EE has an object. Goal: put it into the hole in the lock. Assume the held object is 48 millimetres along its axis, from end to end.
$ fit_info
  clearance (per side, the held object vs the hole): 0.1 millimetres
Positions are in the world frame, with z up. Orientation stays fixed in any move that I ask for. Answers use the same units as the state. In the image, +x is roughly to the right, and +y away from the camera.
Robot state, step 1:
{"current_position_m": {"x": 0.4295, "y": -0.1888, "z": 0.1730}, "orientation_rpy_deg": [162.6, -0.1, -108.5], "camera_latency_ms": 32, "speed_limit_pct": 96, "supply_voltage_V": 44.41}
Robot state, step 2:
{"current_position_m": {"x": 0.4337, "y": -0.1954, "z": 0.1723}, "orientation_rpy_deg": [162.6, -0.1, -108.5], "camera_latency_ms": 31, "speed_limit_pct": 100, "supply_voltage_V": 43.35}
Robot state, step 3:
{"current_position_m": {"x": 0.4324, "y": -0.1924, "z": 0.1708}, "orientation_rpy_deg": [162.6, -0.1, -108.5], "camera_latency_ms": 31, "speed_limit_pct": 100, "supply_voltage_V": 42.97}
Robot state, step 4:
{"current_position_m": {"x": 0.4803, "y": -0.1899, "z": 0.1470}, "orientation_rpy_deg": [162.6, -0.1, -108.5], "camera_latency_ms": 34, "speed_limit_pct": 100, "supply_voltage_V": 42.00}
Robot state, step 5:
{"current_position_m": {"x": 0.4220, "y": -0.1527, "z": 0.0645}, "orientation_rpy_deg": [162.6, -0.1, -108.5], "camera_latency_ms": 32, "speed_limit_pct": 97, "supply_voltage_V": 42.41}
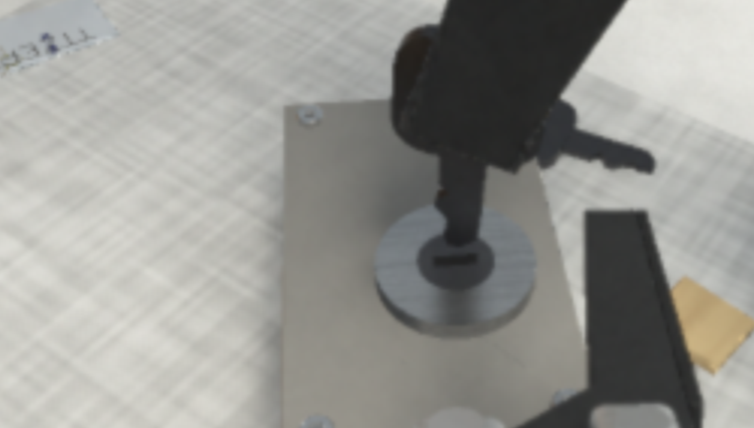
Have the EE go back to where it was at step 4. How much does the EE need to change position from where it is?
{"x": 0.0583, "y": -0.0372, "z": 0.0825}
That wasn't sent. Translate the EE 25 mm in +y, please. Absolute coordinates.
{"x": 0.4220, "y": -0.1277, "z": 0.0645}
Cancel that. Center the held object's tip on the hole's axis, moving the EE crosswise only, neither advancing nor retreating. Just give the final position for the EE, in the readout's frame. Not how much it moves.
{"x": 0.4220, "y": -0.1545, "z": 0.0645}
